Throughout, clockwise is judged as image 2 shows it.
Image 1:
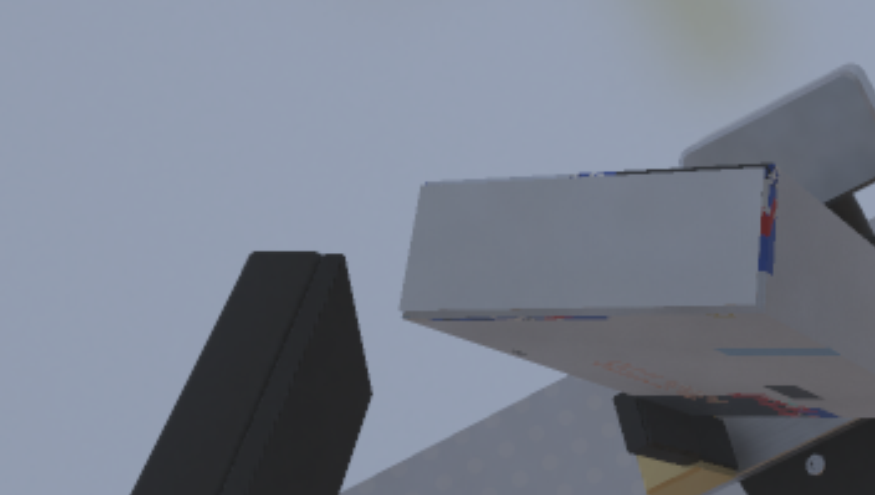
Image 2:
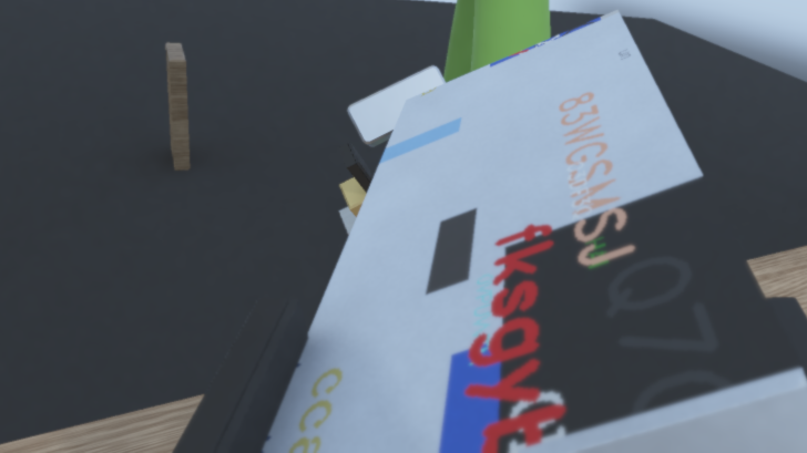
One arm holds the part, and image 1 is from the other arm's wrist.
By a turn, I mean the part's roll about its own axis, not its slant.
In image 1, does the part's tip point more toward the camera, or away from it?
toward
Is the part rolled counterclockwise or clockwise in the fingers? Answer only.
counterclockwise
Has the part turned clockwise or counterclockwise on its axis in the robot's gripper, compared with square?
counterclockwise
